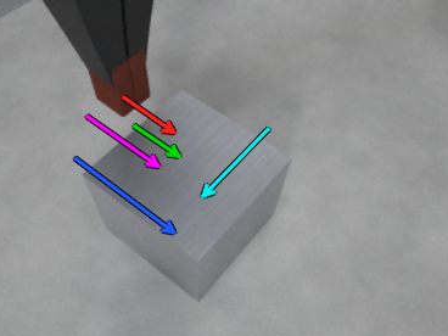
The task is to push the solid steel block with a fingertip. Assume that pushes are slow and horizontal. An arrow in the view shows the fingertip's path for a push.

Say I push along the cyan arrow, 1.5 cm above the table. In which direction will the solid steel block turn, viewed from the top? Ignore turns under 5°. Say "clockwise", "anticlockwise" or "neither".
neither
